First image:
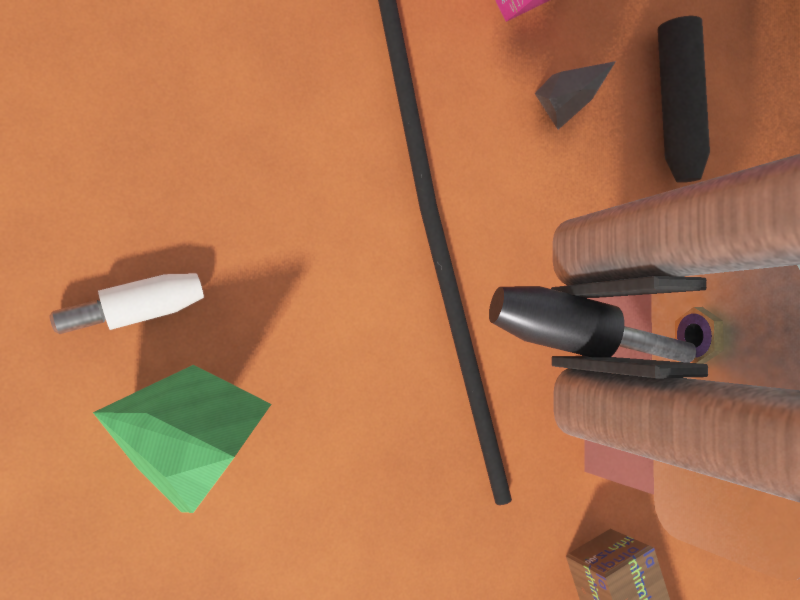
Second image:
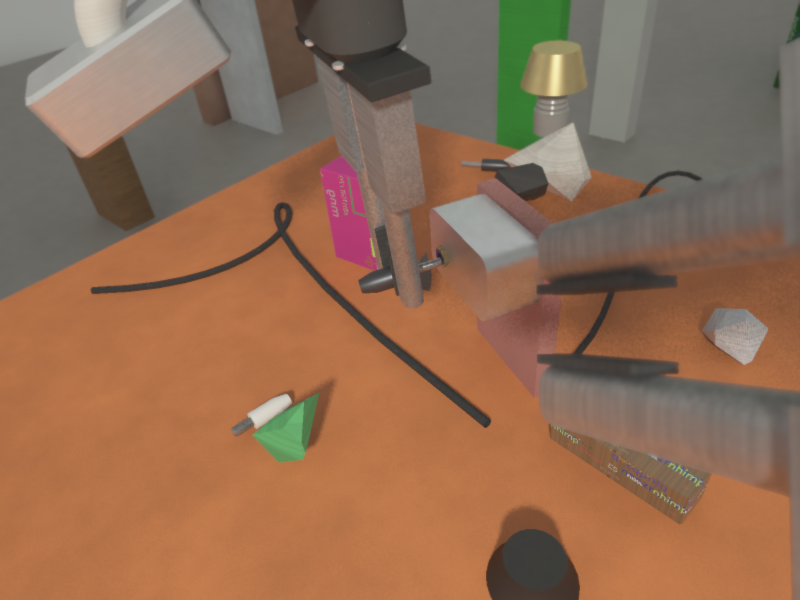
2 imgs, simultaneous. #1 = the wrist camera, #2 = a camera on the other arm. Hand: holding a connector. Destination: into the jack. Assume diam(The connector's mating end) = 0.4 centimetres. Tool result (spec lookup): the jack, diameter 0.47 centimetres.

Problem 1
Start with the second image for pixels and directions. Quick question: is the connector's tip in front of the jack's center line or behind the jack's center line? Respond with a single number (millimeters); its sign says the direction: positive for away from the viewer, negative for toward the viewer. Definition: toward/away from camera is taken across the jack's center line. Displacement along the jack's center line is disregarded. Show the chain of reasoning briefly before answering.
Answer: The second image: tip at (442, 261), jack at (439, 256)
The first image: tip at (691, 353), jack at (693, 335)
Let g be the gap along the axis, d the offset away from the second image's camera, and s the offset downward in the second image
s ≈ 2.2 mm
In the second image it looks -0.4 mm out along the axis: 0.94 g + 0.34 d = -0.4
In the first image it looks 3.5 mm across the axis (down is positive): -0.8 d + 0.6 s = 3.5
Solving: g = 0.6 mm, d = -2.7 mm
Final answer: -2.7

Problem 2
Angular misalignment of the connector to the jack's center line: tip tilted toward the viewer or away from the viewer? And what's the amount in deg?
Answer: toward, 16°
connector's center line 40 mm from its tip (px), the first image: (500, 305)
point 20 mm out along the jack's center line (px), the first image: (609, 335)
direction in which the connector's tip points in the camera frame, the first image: [0.95, 0.23, 0.19]
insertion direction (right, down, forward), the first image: [0.93, 0.02, 0.37]
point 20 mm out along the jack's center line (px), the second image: (401, 269)
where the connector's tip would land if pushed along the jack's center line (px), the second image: (443, 260)
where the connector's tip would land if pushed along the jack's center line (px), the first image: (693, 353)

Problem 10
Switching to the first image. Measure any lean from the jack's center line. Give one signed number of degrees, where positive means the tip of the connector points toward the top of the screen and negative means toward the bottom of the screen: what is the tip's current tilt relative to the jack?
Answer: -13
